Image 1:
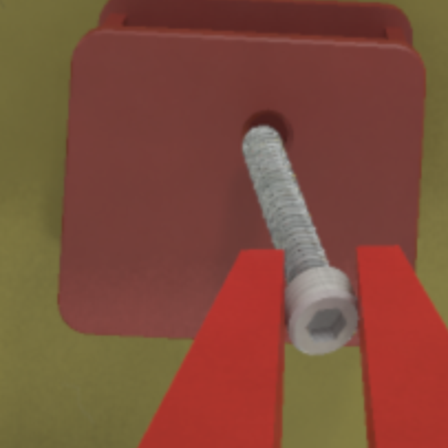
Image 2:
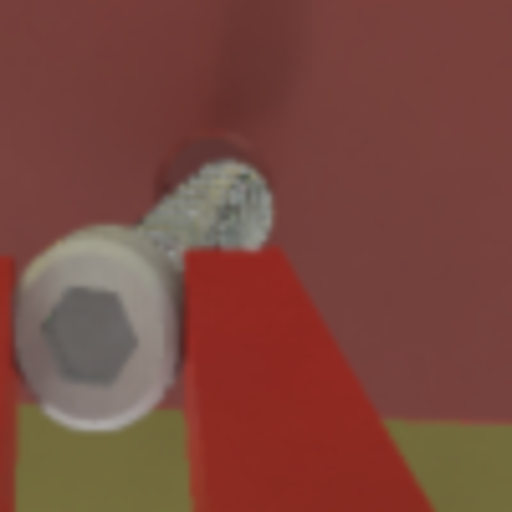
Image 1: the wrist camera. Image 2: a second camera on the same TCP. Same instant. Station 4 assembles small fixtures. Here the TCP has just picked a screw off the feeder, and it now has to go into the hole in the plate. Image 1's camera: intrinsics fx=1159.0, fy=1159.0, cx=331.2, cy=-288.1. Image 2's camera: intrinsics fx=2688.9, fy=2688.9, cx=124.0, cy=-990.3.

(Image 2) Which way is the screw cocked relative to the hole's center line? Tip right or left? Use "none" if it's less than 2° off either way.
Right
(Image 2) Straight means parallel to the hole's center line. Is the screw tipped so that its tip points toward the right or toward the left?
Its tip points toward the right.
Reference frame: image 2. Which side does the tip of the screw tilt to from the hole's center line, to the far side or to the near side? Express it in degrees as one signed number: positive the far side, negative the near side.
16
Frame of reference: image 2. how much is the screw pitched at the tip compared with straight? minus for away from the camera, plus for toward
-16°
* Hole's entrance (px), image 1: (267, 135)
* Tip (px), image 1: (260, 142)
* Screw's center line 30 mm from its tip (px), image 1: (309, 278)
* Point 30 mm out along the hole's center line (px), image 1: (259, 219)
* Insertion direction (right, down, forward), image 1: [-0.02, 0.01, 1.00]
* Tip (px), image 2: (230, 208)
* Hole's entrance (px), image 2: (213, 190)
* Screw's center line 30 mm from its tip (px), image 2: (125, 303)
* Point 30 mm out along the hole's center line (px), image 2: (241, 424)
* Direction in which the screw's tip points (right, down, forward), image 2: [0.23, 0.24, 0.94]
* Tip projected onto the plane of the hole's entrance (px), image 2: (227, 189)
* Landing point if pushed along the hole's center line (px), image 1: (261, 136)
